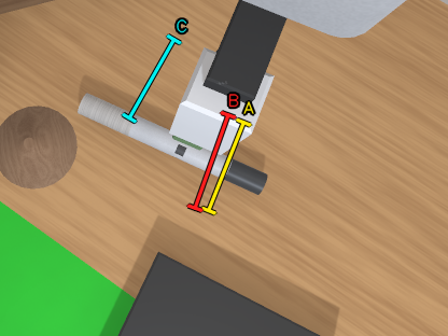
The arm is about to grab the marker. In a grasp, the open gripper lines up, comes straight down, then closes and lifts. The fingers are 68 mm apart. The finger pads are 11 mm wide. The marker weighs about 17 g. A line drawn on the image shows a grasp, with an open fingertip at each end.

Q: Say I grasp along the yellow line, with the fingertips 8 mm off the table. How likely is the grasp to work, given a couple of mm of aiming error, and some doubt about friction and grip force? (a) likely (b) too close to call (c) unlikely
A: a
